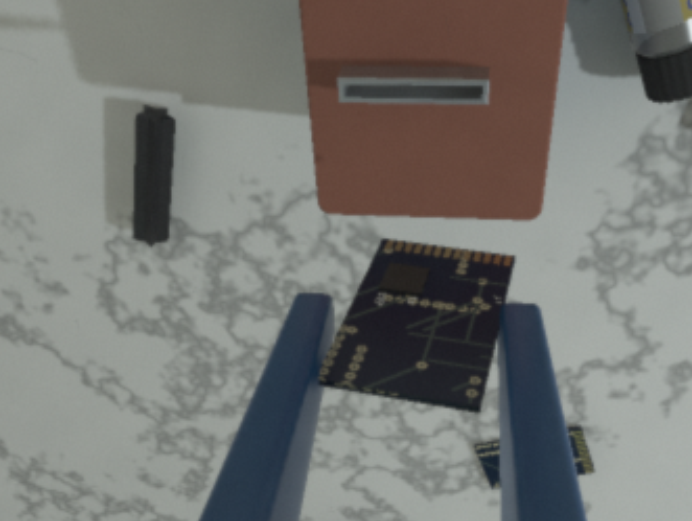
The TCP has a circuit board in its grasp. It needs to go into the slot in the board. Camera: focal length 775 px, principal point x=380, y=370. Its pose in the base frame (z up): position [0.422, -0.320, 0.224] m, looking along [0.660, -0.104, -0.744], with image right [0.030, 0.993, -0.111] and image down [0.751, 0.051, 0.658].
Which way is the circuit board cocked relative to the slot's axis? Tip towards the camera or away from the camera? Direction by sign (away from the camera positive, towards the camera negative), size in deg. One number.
-1.0
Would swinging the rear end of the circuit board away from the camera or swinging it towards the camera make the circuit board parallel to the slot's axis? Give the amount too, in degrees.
Towards, 1.0 deg
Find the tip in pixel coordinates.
x=447, y=249
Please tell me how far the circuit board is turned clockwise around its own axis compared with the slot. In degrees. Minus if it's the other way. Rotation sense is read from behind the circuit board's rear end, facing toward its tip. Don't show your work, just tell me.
1.3
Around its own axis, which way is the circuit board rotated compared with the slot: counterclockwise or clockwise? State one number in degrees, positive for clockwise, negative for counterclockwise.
1.3
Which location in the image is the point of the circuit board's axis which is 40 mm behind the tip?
x=402, y=378
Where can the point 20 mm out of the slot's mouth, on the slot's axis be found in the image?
x=403, y=134
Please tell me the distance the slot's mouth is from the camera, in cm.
16.9 cm
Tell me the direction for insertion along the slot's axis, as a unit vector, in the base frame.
[0.00, 0.00, -1.00]
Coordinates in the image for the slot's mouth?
x=412, y=91
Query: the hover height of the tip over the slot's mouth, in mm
22 mm
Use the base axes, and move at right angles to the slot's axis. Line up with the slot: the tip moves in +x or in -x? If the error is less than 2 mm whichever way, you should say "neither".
-x
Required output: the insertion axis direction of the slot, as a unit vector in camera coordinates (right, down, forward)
[0.11, -0.66, 0.74]
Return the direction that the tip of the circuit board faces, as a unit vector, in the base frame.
[0.00, 0.14, -0.99]
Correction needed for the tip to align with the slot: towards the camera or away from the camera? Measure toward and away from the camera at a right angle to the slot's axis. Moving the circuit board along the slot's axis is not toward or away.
Towards
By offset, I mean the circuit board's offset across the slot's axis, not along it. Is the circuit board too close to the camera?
No.
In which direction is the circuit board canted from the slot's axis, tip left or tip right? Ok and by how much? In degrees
Right, 8.1 deg
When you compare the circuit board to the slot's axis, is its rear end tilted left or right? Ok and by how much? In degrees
Left, 8.1 deg
